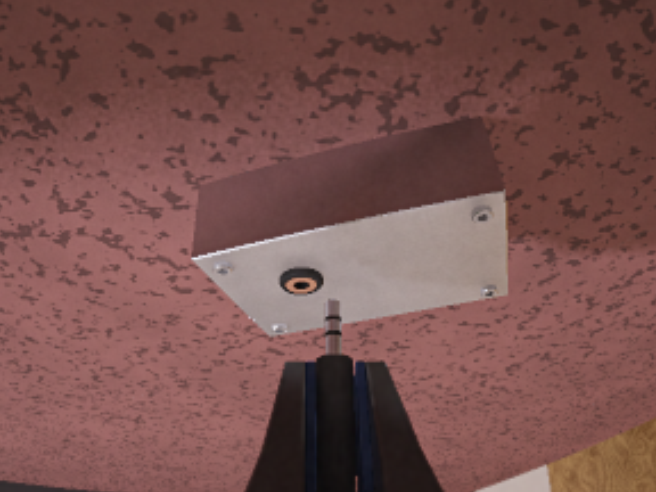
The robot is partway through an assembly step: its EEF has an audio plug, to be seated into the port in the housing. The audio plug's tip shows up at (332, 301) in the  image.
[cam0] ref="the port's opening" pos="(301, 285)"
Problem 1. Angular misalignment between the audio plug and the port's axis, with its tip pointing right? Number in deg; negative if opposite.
+1.3
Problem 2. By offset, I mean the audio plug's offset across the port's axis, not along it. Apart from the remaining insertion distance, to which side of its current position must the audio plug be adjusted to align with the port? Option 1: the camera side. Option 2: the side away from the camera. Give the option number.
2
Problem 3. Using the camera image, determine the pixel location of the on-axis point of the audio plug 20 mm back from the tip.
(334, 388)
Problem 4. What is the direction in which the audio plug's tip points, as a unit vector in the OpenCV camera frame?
[0.00, -0.89, 0.46]
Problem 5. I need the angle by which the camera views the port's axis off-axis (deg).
59.8
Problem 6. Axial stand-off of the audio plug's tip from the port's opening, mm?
9 mm
